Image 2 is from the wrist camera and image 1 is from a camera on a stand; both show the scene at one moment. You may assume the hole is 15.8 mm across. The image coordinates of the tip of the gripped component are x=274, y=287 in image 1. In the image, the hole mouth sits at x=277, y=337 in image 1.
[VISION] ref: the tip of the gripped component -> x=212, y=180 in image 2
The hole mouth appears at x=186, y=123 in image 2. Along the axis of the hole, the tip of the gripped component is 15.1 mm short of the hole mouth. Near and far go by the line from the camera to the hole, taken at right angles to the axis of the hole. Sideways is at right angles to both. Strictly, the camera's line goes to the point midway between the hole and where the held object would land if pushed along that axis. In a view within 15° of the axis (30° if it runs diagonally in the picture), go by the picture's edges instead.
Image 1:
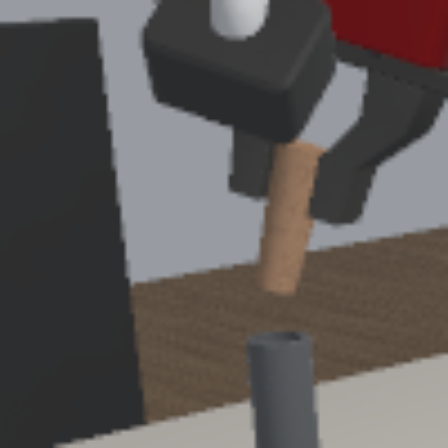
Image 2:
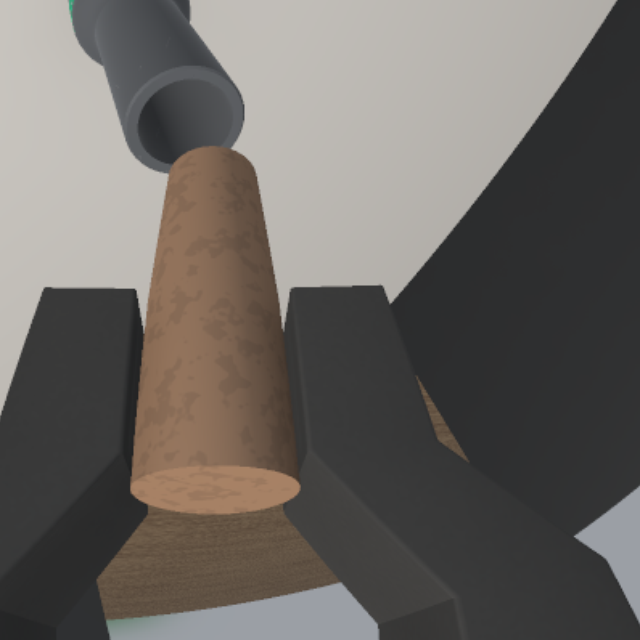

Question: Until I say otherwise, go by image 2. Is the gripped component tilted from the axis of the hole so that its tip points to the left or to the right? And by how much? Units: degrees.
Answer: 17° right
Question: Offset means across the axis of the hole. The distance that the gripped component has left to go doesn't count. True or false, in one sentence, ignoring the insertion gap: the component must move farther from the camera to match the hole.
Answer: False, it must not move farther from the camera.
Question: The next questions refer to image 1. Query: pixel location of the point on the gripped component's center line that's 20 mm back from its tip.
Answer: x=288, y=223
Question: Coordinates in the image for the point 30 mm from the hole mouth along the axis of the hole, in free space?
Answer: x=268, y=238
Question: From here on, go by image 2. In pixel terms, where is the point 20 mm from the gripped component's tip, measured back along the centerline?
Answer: x=213, y=295
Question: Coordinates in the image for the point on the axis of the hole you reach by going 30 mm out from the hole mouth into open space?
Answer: x=246, y=245
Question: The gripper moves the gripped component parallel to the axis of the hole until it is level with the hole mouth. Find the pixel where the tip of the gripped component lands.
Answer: x=186, y=128
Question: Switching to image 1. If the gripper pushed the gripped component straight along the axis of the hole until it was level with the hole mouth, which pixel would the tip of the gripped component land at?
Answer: x=278, y=336
